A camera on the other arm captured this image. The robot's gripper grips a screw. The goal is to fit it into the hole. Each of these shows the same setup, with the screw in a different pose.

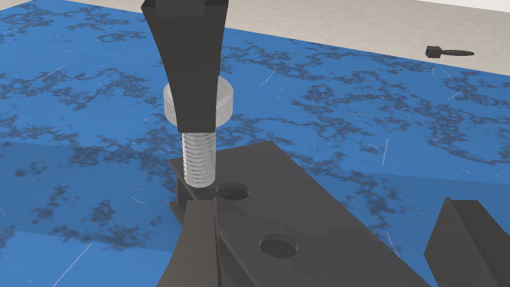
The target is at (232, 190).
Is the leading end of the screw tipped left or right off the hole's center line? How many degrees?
Right, 2°
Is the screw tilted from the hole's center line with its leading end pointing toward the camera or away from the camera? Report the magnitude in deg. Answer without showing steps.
Away, 10°
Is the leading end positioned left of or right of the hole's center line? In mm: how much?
Left, 17 mm
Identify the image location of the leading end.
(199, 177)
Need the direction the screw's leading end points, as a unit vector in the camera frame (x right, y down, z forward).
[0.02, 0.74, 0.67]

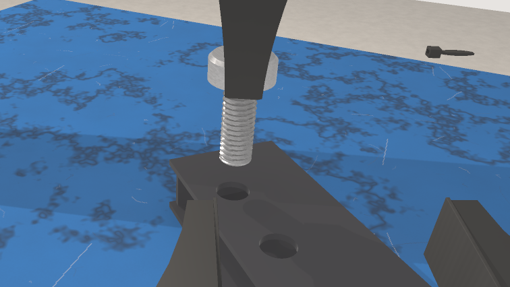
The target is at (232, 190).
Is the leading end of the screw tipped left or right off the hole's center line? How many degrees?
0°
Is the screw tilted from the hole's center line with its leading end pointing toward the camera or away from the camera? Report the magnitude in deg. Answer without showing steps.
0°
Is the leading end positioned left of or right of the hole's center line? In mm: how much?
0 mm
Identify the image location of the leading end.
(235, 158)
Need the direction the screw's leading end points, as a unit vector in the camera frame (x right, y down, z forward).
[-0.02, 0.84, 0.54]

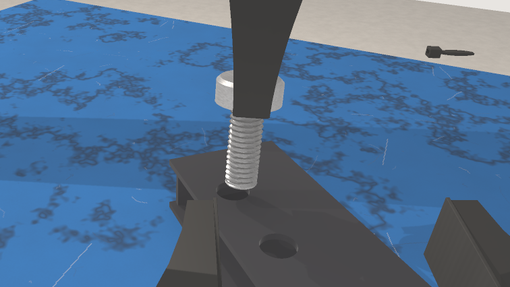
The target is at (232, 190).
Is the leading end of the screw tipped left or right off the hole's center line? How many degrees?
0°
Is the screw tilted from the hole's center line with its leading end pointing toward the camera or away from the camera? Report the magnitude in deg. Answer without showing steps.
Toward, 7°
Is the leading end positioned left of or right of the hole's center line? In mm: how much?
Right, 4 mm
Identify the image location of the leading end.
(240, 182)
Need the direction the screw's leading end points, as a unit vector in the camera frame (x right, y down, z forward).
[-0.04, 0.90, 0.43]

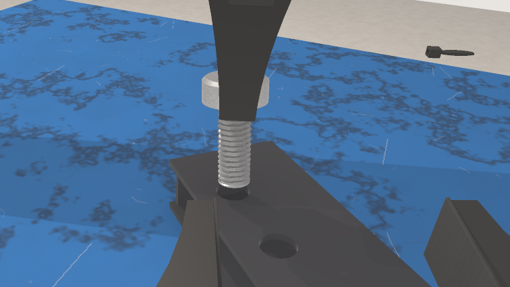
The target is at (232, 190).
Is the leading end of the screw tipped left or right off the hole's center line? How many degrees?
Right, 3°
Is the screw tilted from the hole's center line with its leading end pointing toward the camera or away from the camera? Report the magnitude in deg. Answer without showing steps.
Toward, 8°
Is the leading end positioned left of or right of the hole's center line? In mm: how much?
0 mm
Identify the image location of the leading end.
(233, 181)
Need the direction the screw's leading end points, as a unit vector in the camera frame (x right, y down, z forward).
[0.02, 0.91, 0.41]

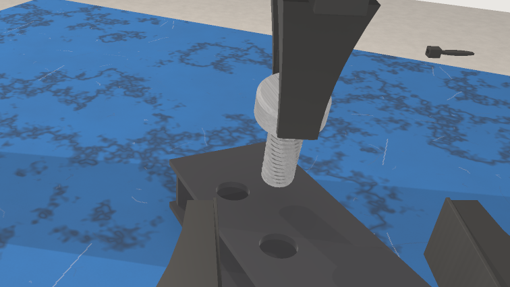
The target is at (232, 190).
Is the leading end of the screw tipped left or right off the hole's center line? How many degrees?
Left, 2°
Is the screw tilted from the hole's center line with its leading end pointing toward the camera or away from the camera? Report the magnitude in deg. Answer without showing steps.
Away, 18°
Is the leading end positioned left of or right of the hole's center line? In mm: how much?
Right, 21 mm
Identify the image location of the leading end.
(277, 175)
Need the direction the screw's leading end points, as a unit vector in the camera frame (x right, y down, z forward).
[-0.01, 0.64, 0.77]

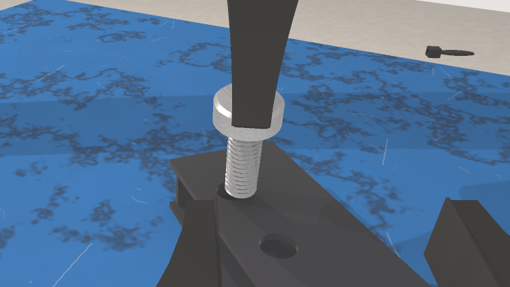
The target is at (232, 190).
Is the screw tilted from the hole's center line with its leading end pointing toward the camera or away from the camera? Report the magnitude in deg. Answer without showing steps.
Away, 9°
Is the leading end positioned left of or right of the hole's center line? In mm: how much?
Right, 4 mm
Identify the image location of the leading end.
(240, 188)
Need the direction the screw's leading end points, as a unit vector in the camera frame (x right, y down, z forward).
[-0.01, 0.75, 0.66]
